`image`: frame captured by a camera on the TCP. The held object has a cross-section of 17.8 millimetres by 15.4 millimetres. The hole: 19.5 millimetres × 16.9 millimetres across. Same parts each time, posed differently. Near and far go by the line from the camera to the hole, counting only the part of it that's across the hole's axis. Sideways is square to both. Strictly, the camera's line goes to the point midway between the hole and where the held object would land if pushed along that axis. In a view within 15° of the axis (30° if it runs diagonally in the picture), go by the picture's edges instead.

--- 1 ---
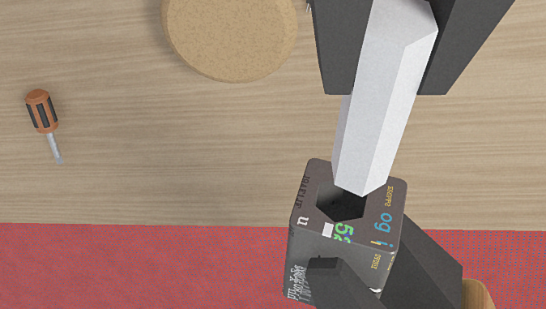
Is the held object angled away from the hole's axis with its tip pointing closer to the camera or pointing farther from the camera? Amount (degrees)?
Farther, 8°
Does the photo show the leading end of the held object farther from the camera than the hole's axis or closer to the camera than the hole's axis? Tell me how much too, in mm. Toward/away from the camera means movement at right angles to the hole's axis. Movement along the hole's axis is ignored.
Closer, 4.0 mm
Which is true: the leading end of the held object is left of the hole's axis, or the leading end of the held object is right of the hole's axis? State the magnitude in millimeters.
Right, 3.4 mm
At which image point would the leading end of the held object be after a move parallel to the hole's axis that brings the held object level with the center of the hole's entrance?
[348, 211]

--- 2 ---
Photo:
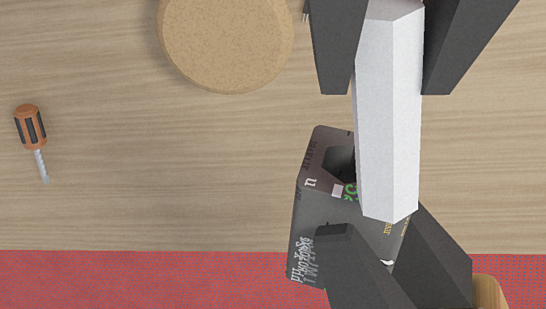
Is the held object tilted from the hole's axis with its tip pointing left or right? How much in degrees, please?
Right, 11°
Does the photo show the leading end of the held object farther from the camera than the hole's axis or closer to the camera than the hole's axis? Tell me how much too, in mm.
Closer, 15.9 mm
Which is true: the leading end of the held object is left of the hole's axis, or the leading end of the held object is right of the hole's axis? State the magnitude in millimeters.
Right, 13.4 mm
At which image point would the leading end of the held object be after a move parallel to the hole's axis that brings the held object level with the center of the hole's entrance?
[384, 209]

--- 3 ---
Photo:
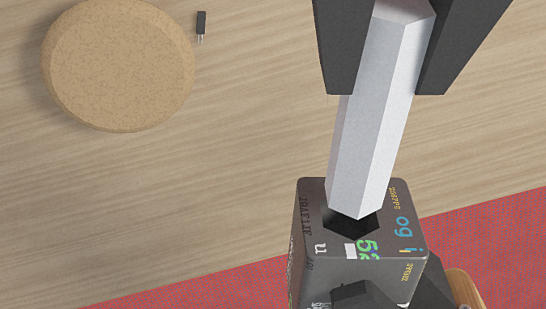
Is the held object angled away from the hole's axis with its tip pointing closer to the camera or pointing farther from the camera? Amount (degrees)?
0°
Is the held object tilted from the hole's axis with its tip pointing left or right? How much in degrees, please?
0°
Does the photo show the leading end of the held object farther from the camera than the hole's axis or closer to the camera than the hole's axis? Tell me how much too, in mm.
Farther, 0.7 mm
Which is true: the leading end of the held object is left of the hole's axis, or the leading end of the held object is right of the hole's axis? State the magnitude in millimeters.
Left, 0.3 mm
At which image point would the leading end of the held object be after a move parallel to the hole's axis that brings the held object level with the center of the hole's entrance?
[348, 212]

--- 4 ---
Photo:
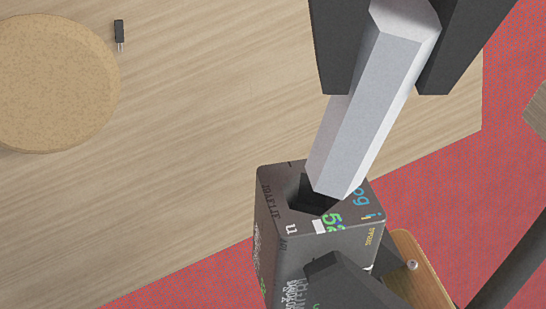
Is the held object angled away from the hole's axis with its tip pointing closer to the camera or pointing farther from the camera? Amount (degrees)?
Farther, 8°
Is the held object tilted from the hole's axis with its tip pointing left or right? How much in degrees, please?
Left, 8°
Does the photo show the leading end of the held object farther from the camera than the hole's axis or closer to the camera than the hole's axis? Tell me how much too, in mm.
Closer, 2.1 mm
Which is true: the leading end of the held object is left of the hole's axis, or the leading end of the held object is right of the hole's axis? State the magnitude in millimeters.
Right, 6.0 mm
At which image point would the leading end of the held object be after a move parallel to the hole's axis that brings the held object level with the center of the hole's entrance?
[327, 201]

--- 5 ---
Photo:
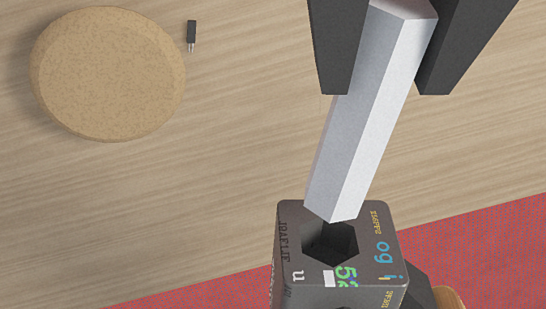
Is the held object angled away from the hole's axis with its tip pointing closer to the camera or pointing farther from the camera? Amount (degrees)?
Closer, 6°
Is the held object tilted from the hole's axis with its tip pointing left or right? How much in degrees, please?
Left, 7°
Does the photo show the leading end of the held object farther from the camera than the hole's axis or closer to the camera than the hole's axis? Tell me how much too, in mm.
Farther, 4.8 mm
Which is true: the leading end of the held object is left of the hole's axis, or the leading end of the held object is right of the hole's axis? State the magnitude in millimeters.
Left, 1.7 mm
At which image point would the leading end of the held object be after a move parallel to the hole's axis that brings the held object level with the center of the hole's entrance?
[325, 226]

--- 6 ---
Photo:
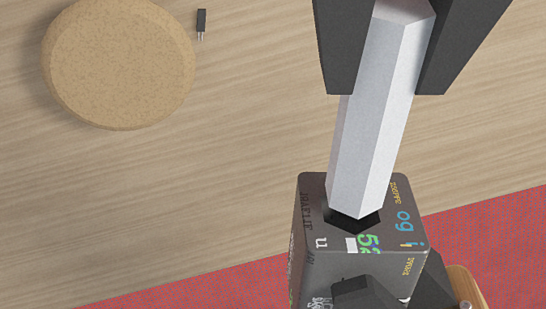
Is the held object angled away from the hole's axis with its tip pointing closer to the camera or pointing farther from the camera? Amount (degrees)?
0°
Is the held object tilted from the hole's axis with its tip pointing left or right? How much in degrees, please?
0°
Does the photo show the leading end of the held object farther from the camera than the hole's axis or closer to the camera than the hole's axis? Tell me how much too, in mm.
0.0 mm
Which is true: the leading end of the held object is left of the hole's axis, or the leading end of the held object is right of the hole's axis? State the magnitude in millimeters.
0.0 mm
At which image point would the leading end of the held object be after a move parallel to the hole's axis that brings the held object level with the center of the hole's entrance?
[349, 209]

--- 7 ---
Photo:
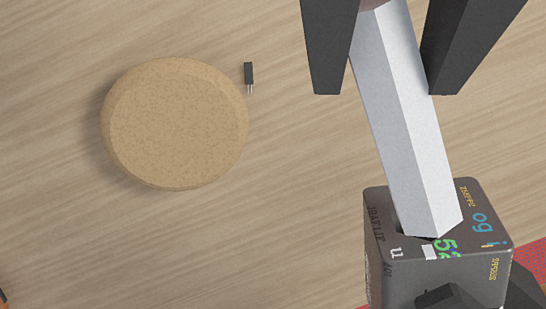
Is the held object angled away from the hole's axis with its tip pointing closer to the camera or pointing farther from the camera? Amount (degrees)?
Closer, 6°
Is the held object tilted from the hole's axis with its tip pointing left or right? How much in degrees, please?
Right, 15°
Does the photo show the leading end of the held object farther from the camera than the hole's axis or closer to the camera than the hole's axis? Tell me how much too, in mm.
Closer, 8.4 mm
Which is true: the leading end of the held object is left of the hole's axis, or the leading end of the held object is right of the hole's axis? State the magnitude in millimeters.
Right, 2.1 mm
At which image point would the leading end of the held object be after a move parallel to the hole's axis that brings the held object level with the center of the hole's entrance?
[428, 239]
